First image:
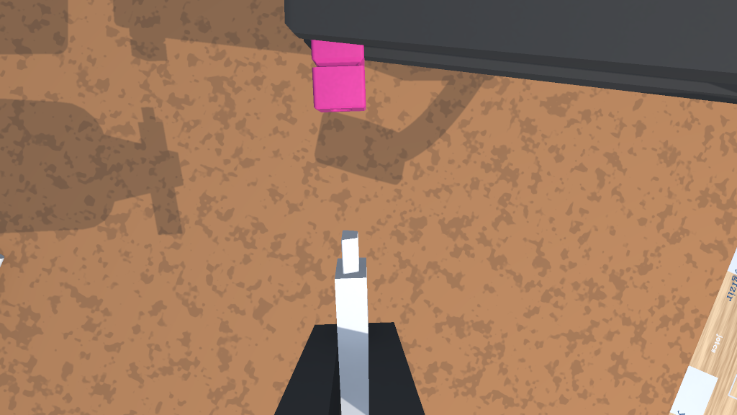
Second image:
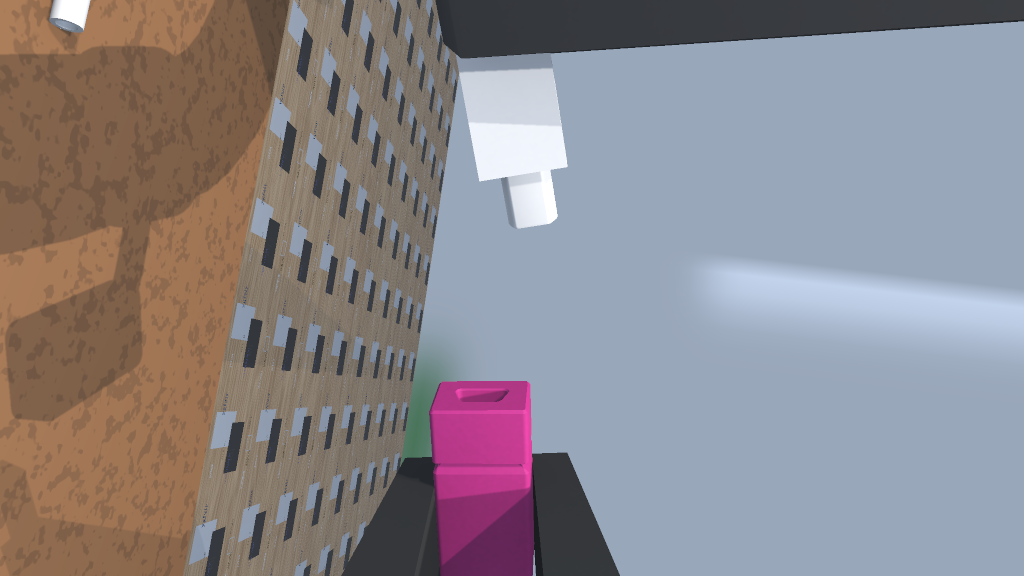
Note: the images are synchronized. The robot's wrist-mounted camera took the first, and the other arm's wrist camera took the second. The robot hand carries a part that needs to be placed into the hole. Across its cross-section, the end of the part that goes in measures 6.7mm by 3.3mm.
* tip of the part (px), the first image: (349, 234)
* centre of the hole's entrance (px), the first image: (341, 110)
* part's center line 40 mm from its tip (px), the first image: (356, 404)
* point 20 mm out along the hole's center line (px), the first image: (345, 202)
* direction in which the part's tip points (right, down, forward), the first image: [-0.03, -0.97, -0.26]
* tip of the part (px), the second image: (533, 223)
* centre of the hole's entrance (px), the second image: (481, 395)
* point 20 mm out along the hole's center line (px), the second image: (475, 263)
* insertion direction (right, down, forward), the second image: [0.03, 0.96, 0.29]
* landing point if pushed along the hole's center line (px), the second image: (537, 398)
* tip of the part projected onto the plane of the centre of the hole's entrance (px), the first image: (344, 107)
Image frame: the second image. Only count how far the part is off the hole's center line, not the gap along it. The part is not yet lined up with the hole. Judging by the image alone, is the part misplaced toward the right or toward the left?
Toward the right
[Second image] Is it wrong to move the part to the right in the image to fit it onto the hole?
Yes
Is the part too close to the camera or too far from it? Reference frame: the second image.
Too close
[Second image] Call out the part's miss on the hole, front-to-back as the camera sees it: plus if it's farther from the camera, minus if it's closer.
-1.7 mm
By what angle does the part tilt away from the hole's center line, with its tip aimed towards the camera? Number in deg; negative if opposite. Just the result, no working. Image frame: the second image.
1
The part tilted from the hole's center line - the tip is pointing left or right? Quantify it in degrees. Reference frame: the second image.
right, 8°
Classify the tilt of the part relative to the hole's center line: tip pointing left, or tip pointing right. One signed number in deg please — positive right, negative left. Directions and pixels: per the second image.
8
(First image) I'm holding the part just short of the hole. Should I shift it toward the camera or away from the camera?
I should shift it away from the camera.
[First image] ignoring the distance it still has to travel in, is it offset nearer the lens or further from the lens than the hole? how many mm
nearer the lens, 8.2 mm
